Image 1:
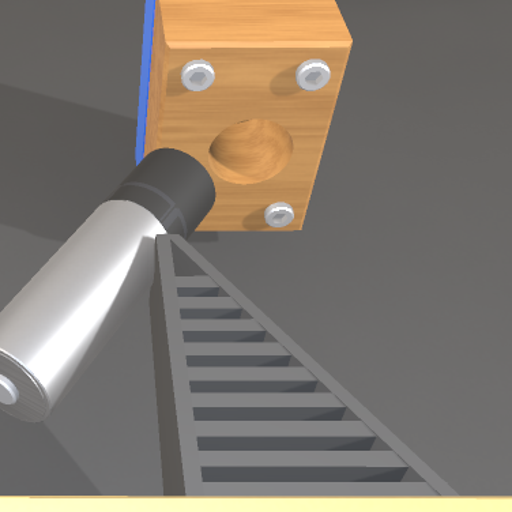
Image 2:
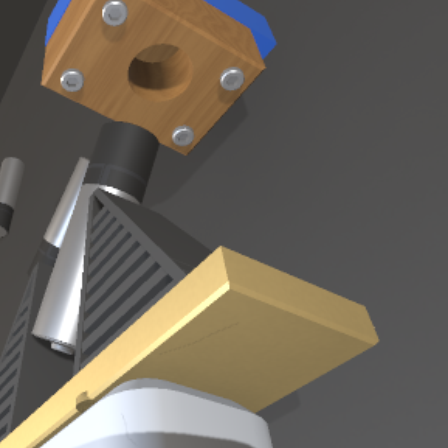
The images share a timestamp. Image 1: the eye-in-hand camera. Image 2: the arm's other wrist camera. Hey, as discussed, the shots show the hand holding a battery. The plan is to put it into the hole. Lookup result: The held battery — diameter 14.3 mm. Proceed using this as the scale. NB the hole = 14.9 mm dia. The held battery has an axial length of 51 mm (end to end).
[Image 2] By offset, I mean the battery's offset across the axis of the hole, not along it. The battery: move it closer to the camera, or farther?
Closer
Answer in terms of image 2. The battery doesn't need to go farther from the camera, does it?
No, it doesn't.
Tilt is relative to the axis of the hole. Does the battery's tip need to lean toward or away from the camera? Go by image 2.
It needs to lean away from the camera.
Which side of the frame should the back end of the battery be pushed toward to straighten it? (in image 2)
Right
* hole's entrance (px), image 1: (250, 152)
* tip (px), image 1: (178, 182)
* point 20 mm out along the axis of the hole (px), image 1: (269, 233)
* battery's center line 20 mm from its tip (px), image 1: (118, 252)
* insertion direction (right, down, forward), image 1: [0.01, -0.71, 0.71]
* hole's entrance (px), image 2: (160, 73)
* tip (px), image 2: (130, 135)
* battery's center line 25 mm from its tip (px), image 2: (98, 234)
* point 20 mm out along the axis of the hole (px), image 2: (167, 126)
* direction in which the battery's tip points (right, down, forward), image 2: [0.30, -0.92, 0.26]
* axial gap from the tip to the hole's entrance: 8 mm
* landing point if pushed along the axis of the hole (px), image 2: (129, 116)
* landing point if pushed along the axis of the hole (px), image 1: (174, 153)
